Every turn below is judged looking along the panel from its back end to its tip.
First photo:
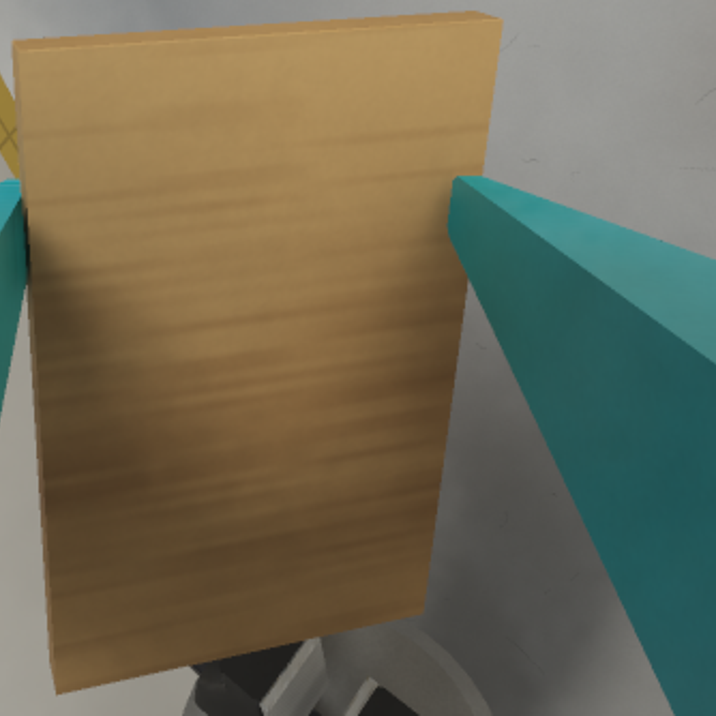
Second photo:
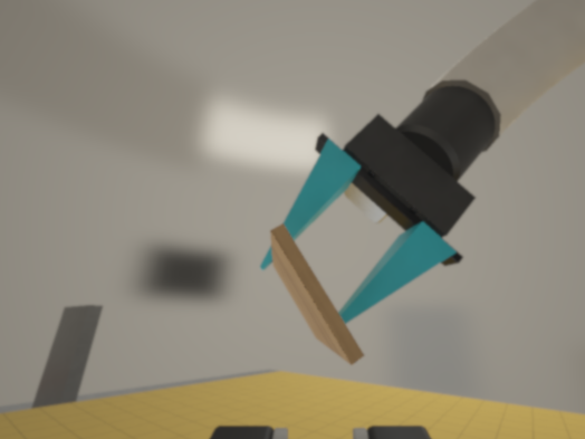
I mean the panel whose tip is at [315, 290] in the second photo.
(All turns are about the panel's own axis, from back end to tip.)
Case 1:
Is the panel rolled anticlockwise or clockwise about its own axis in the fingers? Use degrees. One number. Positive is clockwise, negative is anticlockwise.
-15.4
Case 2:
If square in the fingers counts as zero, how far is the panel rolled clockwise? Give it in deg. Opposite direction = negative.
-15.4
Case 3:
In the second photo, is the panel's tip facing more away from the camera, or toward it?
toward
